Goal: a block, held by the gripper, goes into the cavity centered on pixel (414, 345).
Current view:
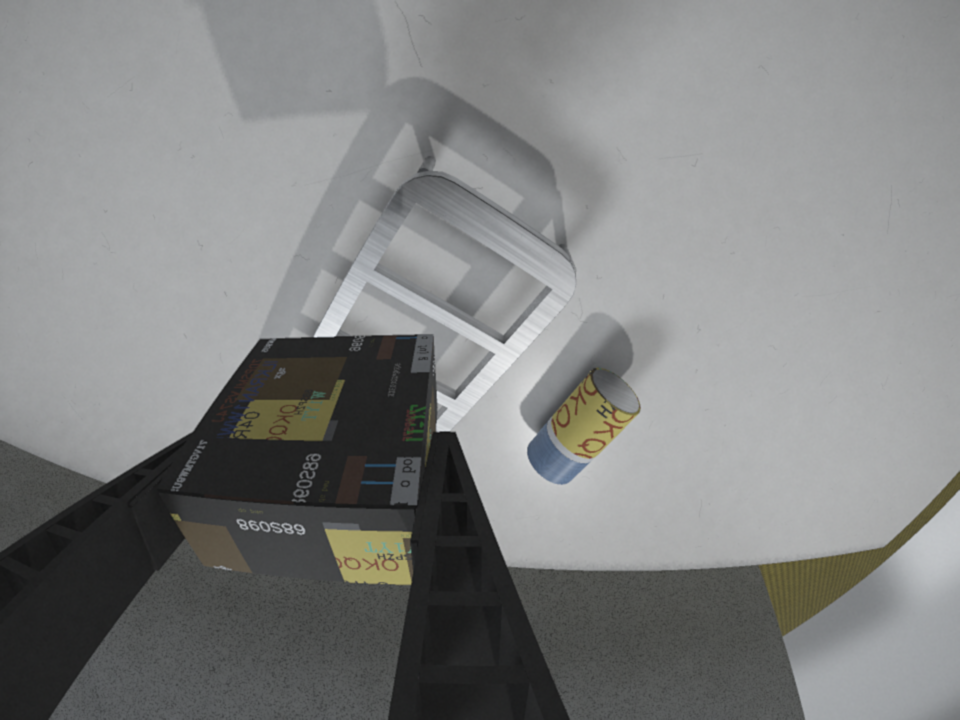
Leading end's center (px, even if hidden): (348, 372)
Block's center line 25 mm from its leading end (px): (331, 419)
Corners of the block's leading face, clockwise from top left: (262, 339), (431, 334), (435, 404), (279, 405)
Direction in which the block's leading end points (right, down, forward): [-0.04, -0.50, 0.86]
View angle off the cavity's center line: 36°
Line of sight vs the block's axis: 34°
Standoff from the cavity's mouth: 44.0 mm
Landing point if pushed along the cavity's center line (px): (374, 304)
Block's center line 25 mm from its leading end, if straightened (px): (329, 427)
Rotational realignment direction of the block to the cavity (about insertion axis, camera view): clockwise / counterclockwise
clockwise
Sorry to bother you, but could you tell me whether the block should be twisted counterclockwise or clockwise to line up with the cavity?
Clockwise
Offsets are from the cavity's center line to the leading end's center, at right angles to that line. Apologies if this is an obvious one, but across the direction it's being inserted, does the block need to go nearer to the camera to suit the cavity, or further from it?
further
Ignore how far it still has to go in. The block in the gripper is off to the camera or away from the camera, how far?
To the camera, 14.3 mm.
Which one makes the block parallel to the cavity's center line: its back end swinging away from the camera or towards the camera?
Away
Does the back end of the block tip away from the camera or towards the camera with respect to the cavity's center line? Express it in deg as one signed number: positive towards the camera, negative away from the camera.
7
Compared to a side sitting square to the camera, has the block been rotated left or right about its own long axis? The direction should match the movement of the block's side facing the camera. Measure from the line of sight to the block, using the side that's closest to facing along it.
Left
